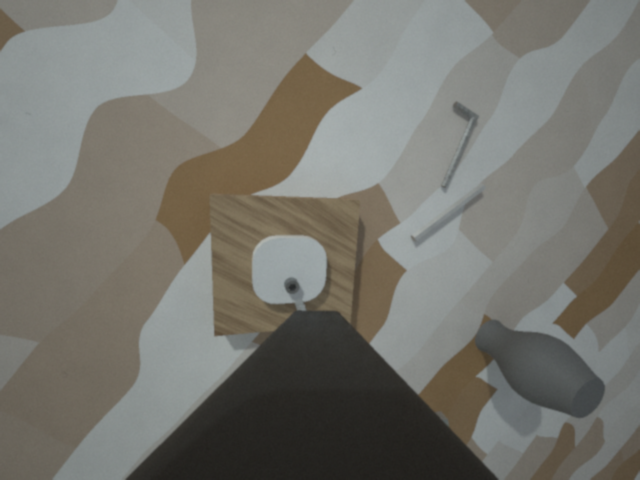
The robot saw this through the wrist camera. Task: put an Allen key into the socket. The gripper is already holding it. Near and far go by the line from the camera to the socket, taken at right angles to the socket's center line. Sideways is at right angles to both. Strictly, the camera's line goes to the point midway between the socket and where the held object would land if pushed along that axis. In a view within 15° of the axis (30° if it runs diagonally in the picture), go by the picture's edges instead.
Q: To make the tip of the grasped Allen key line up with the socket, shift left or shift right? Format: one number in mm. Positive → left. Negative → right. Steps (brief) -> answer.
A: Leading end at [299, 302], socket at [292, 287]
Gap along the axis ≈ 12.1 mm
Pushed straight in, it lands at [293, 290]
Its miss has a component of 0.0 px right
Scale that way ≈ 2.29 px/mm
Offset = 0.0 / 2.29 = 0.0 mm
Answer: 0.0
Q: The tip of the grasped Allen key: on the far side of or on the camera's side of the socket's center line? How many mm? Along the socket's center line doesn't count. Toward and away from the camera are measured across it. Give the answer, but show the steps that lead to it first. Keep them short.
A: Leading end at [299, 302], socket at [292, 287]
Gap along the axis ≈ 12.1 mm
Pushed straight in, it lands at [293, 290]
Its miss has a component of 3.4 px away from the camera
Scale that way ≈ 2.07 px/mm
Offset = 3.4 / 2.07 = 1.6 mm
Answer: Far side, 1.6 mm
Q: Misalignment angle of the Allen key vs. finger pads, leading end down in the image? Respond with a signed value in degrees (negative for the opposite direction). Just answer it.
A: 1
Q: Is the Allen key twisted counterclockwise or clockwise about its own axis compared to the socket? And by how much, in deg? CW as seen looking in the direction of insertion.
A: Can't tell exactly from this view: probably between 20° clockwise and 13° counterclockwise. I'd look again from closer, or from another side.
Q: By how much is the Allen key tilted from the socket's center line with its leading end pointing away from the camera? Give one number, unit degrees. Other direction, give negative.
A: 4
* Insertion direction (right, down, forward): [-0.26, -0.21, 0.94]
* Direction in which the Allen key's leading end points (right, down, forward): [-0.21, -0.16, 0.96]
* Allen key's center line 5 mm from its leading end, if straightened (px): [301, 307]
